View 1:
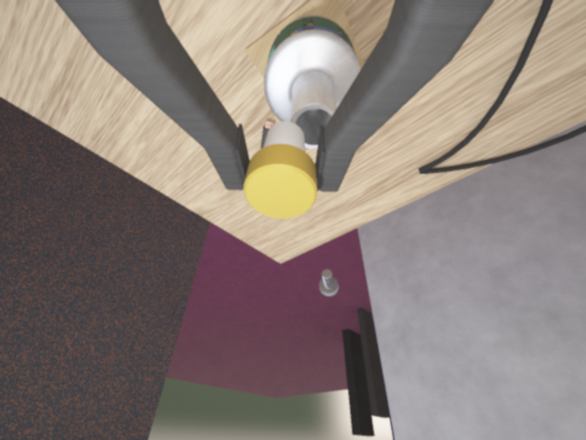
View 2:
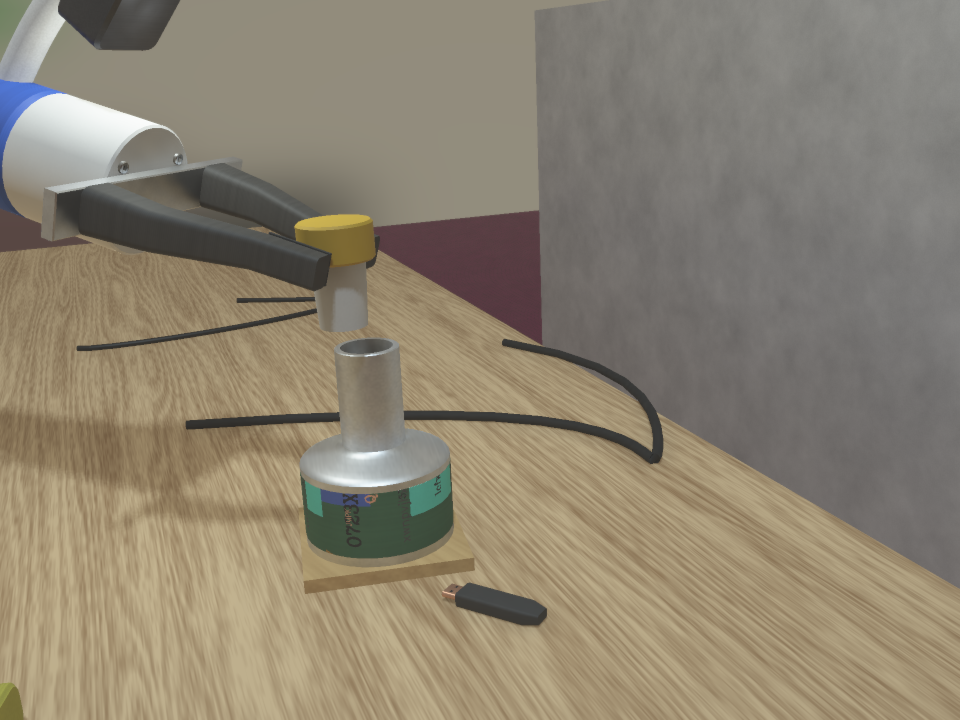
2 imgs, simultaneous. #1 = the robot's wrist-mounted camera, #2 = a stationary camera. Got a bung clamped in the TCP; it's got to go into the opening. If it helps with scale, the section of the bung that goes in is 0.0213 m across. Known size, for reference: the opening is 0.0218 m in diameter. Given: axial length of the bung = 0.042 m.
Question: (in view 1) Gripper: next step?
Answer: Shift the bung 15 mm to the right and 2 mm further from the camera. Then slide it straight in.
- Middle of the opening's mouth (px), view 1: (314, 127)
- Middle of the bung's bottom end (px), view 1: (285, 138)
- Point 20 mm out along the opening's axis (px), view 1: (316, 149)
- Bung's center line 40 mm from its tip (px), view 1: (280, 192)
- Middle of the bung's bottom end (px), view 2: (344, 325)
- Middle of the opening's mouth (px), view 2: (366, 346)
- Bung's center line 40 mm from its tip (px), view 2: (334, 225)
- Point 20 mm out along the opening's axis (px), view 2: (362, 299)
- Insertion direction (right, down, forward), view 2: [0.04, 0.96, 0.29]
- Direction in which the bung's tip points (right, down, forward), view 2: [0.06, 0.95, 0.30]
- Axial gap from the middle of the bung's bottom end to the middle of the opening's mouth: 13 mm
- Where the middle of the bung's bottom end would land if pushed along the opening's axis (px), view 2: (346, 356)
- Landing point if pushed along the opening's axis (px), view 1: (286, 125)
